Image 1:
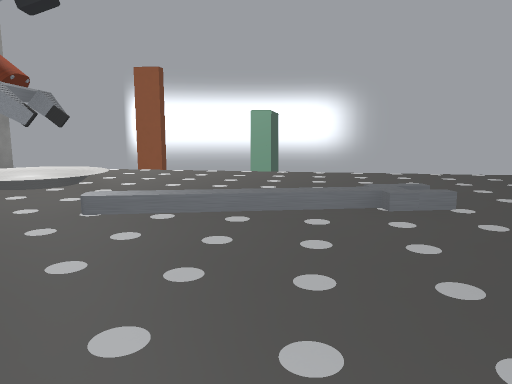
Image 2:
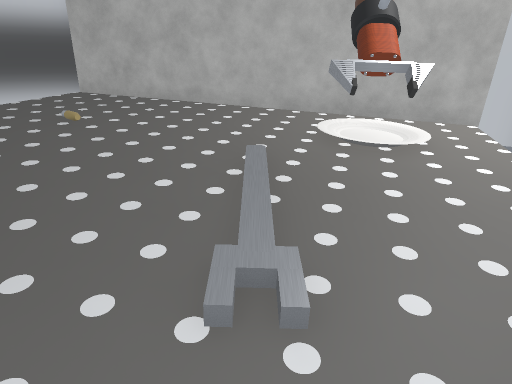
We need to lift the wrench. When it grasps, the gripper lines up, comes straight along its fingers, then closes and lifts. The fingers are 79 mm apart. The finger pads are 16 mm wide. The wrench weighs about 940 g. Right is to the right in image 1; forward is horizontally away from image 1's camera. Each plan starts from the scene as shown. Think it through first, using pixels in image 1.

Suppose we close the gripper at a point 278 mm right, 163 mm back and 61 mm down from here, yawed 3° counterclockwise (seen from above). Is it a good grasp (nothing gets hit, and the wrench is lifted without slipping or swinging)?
Open fingertips: (287, 186) and (309, 201)
Their height above the table: 14 mm
Way in: clear.
The fingers overlap it by 10 mm from their tips.
Width at the pads: 24 mm
Once gripped, the pads press on it head-on.
Weight: about 940 g
Center of mass: (286, 198)
The pads can hold that.
Answer: Yes.

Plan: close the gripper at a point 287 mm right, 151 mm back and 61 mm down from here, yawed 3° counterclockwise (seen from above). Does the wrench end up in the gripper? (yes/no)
Open fingertips: (295, 184) and (319, 198)
Their height above the table: 14 mm
Way in: clear.
The fingers overlap it by 10 mm from their tips.
Width at the pads: 24 mm
Once gripped, the pads press on it head-on.
Weight: about 940 g
Center of mass: (286, 198)
The pads can hold that.
Answer: yes

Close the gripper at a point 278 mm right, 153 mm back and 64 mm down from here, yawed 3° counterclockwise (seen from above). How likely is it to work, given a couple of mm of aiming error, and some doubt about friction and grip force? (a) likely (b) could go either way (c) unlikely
Open fingertips: (286, 187) and (307, 202)
Their height above the table: 11 mm
Way in: clear.
The fingers overlap it by 15 mm from their tips.
Width at the pads: 24 mm
Once gripped, the pads press on it head-on.
Weight: about 940 g
Center of mass: (286, 198)
The pads can hold that.
Answer: a
